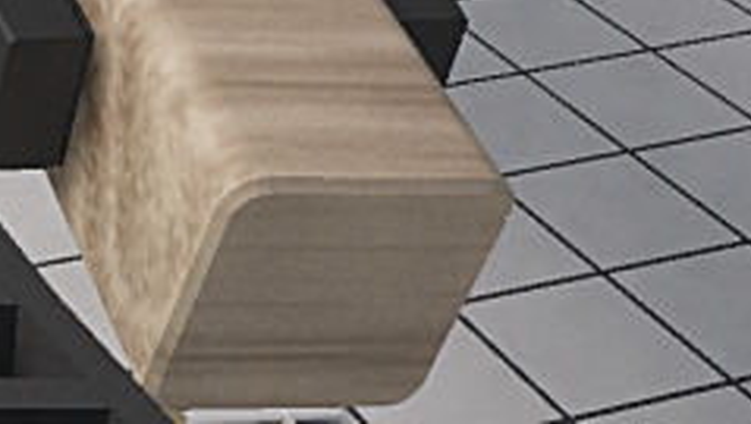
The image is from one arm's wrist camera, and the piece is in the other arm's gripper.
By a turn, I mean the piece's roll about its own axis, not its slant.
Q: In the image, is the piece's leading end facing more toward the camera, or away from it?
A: toward
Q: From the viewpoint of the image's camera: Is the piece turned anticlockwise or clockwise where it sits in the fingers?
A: clockwise
